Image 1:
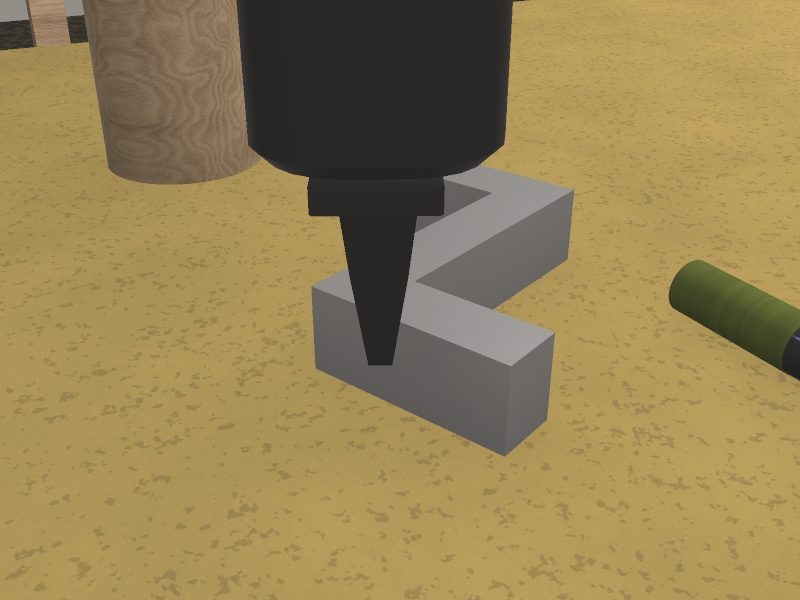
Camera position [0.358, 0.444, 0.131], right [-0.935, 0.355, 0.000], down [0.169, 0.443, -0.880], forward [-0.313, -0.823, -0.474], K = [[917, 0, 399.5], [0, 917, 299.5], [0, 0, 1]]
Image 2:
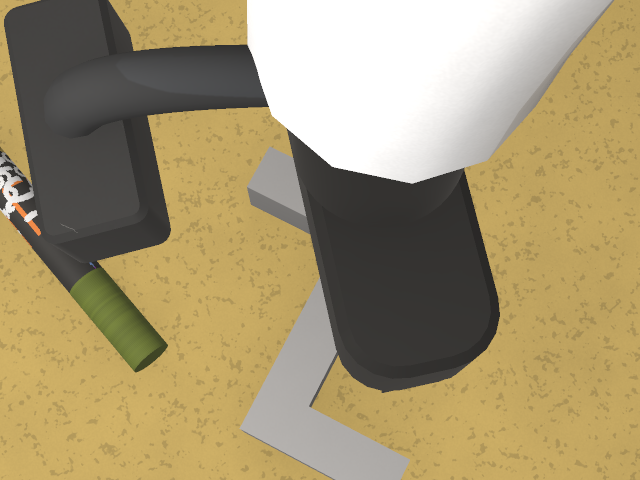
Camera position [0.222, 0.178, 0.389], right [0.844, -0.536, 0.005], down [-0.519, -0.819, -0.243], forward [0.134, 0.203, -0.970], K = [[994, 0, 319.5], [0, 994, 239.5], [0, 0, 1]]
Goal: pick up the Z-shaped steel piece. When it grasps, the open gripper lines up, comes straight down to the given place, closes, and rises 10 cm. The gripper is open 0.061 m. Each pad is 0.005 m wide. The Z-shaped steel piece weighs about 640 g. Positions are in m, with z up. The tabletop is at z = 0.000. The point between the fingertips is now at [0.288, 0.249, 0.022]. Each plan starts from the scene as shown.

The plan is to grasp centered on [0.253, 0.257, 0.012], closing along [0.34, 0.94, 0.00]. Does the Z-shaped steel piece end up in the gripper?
No

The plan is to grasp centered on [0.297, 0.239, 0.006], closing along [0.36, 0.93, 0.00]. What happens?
It slips out as the fingers close.
